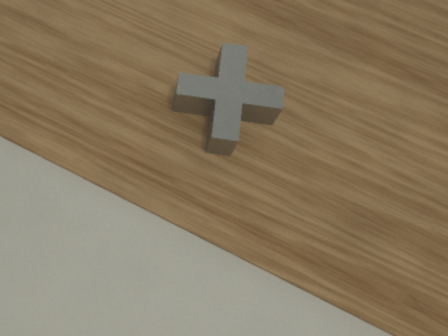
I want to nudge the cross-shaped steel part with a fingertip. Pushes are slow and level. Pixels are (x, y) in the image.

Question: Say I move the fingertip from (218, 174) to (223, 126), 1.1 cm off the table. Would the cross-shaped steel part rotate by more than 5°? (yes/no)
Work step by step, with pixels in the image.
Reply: In the image, it goes mostly up.
The center of mass is at (226, 99).
The push's line passes through the center of mass.
Pushing up, through the center of mass, slides it with almost no turn.
Answer: no
